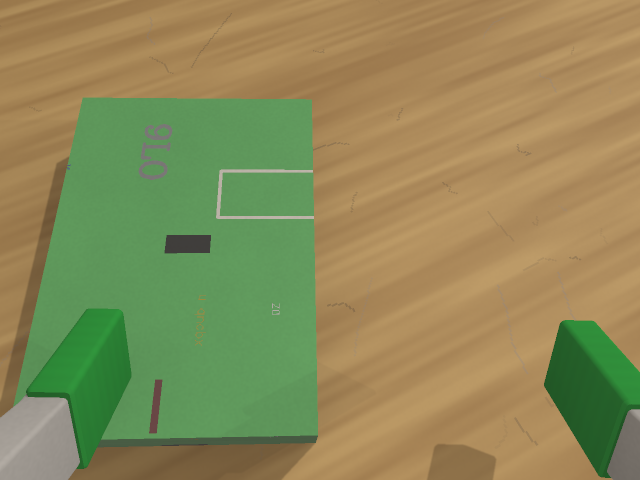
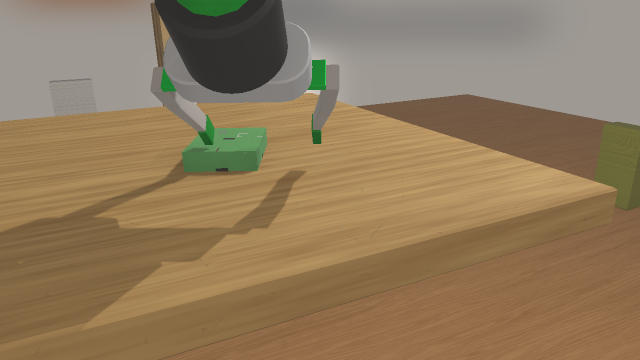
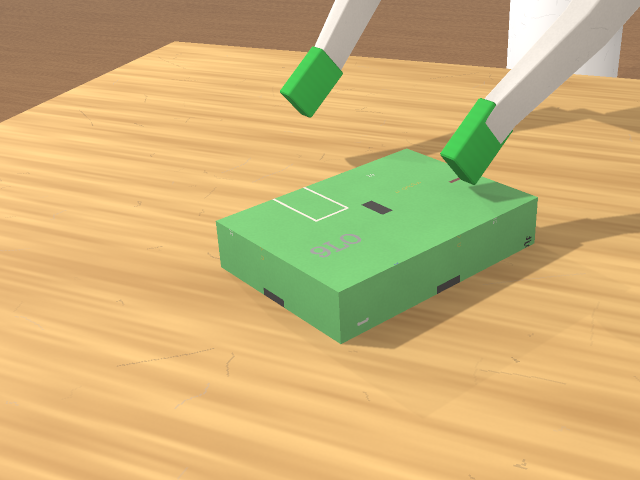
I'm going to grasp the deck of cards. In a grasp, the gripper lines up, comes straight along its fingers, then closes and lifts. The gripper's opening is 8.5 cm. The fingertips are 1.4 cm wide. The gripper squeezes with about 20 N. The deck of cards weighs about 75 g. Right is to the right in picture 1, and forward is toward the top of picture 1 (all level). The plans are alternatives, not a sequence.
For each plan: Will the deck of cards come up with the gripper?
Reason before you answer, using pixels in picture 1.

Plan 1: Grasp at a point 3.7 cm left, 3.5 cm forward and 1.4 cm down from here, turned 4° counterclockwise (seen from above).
Open fingertips: (12, 231) and (355, 217)
Their height above the table: 1.3 cm
Way in: clear.
The fingers overlap it by 1.6 cm from their tips.
Width at the pads: 6.2 cm
Once gripped, the pads press on it head-on.
Weight: about 75 g
Center of mass: (190, 257)
The pads can hold that.
Answer: Yes

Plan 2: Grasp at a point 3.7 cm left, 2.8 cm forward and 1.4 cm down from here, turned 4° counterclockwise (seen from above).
Open fingertips: (6, 255) and (357, 240)
Their height above the table: 1.3 cm
Way in: clear.
The fingers overlap it by 1.6 cm from their tips.
Width at the pads: 6.2 cm
Once gripped, the pads press on it head-on.
Weight: about 75 g
Center of mass: (190, 257)
The pads can hold that.
Answer: Yes
